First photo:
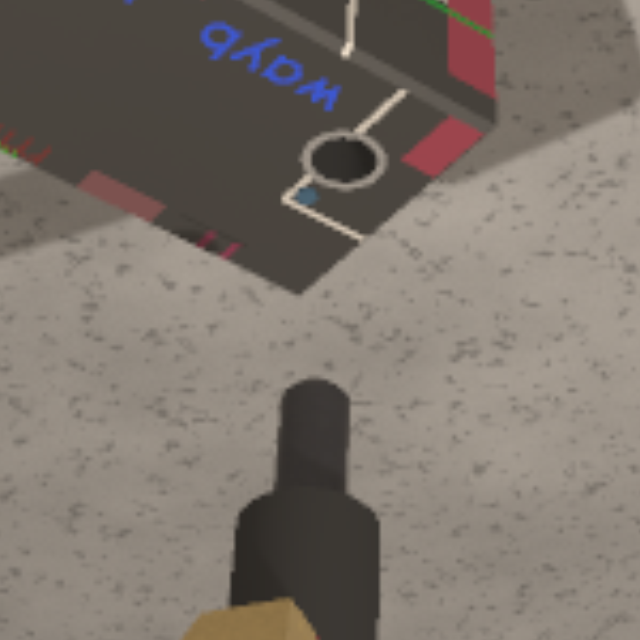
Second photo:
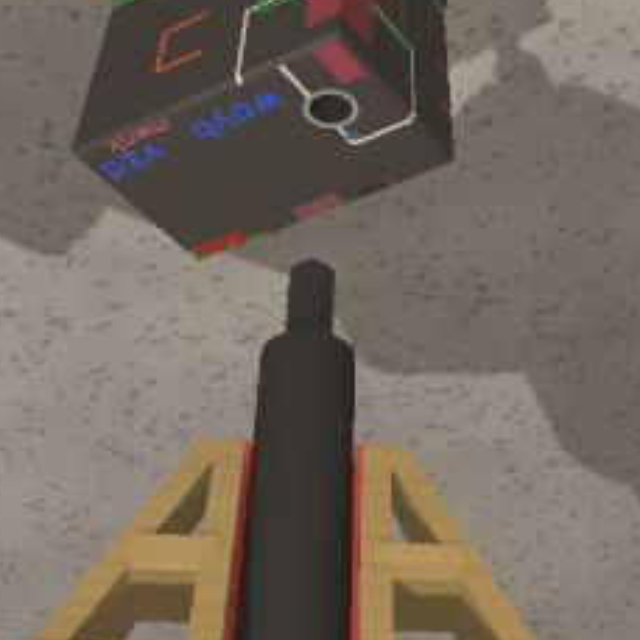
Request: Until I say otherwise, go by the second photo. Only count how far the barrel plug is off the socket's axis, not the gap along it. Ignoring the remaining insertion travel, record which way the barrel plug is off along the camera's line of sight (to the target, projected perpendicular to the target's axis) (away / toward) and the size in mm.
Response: Away, 0.9 mm

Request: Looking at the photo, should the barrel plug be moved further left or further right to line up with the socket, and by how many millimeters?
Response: Further right, 1.3 mm

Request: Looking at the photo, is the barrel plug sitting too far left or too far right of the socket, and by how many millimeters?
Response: Too far left, 1.3 mm
